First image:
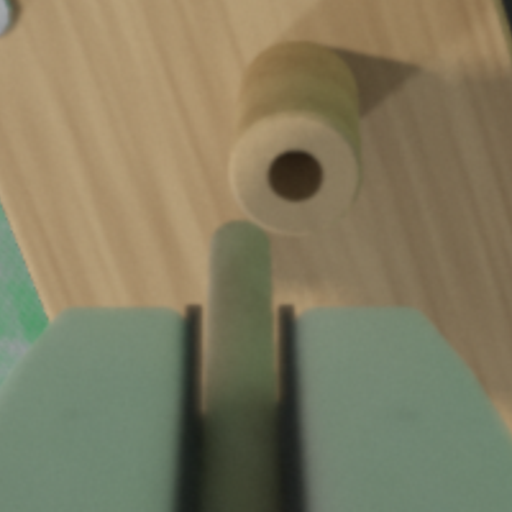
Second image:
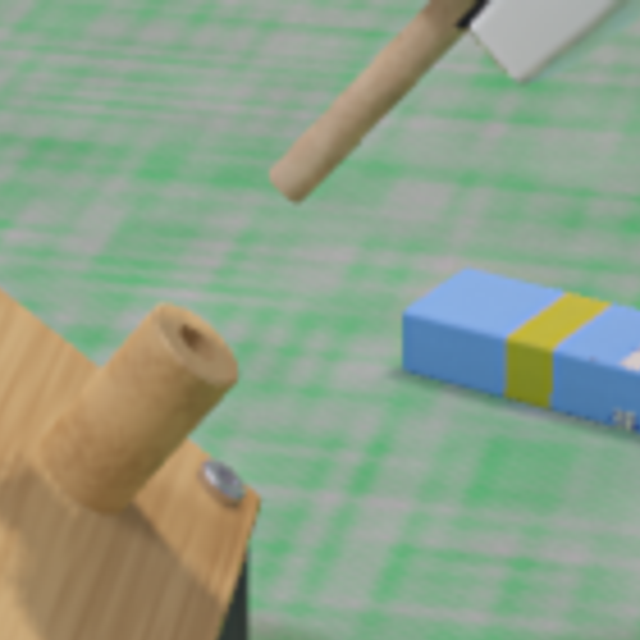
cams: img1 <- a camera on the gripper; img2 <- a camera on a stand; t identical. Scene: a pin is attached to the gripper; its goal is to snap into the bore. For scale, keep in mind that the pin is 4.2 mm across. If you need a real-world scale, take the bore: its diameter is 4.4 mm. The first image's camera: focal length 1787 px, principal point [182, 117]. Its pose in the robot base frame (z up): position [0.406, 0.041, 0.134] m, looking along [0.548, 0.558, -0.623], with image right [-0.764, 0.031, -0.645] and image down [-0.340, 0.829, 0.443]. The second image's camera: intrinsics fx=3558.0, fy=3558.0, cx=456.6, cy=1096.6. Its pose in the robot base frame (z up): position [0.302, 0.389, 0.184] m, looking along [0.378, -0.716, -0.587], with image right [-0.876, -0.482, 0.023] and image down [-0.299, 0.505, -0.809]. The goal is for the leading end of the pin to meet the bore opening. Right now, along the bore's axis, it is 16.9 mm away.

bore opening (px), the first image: [295, 175]
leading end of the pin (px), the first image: [239, 248]
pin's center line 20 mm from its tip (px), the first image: [240, 381]
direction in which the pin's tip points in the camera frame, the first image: [0.03, -0.32, 0.95]
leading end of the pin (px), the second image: [285, 186]
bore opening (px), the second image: [198, 342]
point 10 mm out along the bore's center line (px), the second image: [262, 269]
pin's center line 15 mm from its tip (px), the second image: [393, 74]
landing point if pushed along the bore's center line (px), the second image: [176, 312]
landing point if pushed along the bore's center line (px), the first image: [248, 160]
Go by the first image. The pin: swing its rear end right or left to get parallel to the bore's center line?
left
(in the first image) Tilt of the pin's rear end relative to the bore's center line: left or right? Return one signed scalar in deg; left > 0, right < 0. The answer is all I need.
-2
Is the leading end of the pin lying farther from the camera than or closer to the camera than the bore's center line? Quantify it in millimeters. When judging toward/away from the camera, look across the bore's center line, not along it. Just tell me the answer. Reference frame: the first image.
1.1 mm closer
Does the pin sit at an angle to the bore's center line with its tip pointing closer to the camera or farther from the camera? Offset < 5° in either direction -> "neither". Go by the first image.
neither
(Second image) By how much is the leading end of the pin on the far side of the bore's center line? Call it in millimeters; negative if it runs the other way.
1.9
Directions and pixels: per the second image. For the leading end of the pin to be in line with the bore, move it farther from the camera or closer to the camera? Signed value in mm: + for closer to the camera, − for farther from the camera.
1.9
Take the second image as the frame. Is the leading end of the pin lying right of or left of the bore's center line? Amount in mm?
3.4 mm left
